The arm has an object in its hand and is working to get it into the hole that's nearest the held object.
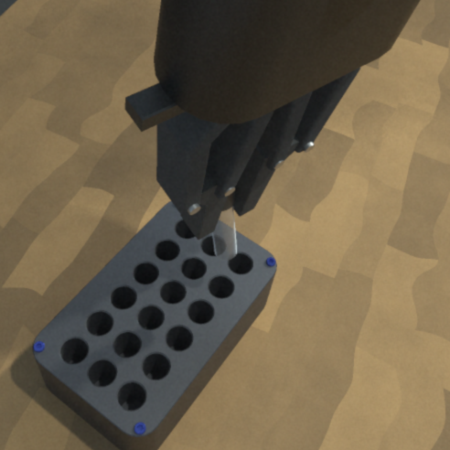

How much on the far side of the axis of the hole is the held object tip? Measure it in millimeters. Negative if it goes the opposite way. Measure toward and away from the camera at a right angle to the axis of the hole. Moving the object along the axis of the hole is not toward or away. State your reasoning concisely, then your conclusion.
Leading end at (225, 251), hole at (221, 286)
Gap along the axis ≈ 36.7 mm
Pushed straight in, it lands at (219, 289)
Its miss has a component of 2.7 px towards the camera
Scale that way ≈ 1.73 px/mm
Offset = 2.7 / 1.73 = 1.6 mm
=> -1.6
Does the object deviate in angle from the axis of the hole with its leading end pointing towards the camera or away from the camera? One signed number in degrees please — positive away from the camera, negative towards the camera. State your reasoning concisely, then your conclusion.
If it were straight, the object would be seen about 32° from end-on
It's seen about 33° from end-on
Its top leans 33 - 32 = 1° away from the camera, so its leading end points towards the camera
=> -1
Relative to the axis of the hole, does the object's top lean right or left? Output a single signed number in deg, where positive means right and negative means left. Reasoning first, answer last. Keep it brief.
Leading end at (225, 251)
20 mm back along its center line: (223, 226)
If it were straight, that would be at (230, 227)
The difference has a component of 6.9 px left
At about 2.27 px/mm, that's 6.9 / 2.27 = 3.0 mm
Its top leans asin(3.0 / 20) = 9° that way, so its leading end points right
=> -9
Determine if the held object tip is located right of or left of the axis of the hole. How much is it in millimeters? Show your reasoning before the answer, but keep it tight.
Leading end at (225, 251), hole at (221, 286)
Gap along the axis ≈ 36.7 mm
Pushed straight in, it lands at (219, 289)
Its miss has a component of 1.1 px left
Scale that way ≈ 1.95 px/mm
Offset = 1.1 / 1.95 = 0.6 mm
=> 0.6 mm left
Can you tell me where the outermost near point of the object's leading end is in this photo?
(224, 260)
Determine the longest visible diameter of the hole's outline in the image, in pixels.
25
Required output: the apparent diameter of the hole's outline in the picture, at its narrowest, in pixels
22
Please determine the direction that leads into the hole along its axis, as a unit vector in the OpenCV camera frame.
[-0.06, 0.61, 0.79]
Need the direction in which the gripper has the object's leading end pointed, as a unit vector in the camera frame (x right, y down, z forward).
[0.09, 0.63, 0.77]
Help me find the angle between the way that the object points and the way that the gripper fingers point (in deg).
17
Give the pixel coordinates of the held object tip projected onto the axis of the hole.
(227, 249)
